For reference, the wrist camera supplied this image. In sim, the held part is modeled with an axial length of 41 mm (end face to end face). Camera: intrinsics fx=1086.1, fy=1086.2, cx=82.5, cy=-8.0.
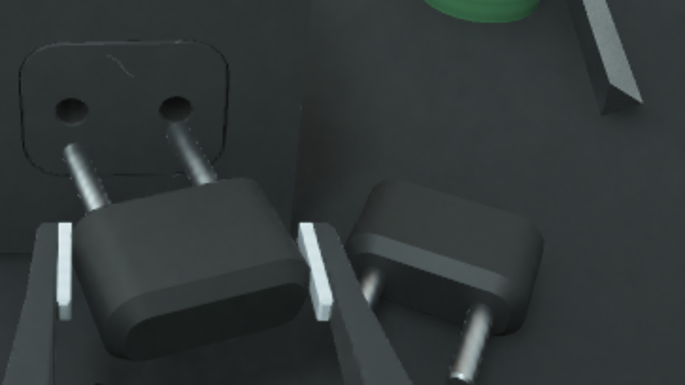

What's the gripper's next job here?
Tilt the held part's back end 17° left and 6° toward the camera, pivoting on its tip. Then push it straight in.

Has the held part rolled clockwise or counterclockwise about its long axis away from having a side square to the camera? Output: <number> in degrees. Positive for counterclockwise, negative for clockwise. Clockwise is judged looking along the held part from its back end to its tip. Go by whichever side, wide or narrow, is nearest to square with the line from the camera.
-21
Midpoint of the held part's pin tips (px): [125, 139]
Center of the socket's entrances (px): [123, 111]
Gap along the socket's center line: 8.5 mm
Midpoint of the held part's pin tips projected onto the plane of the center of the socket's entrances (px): [124, 111]
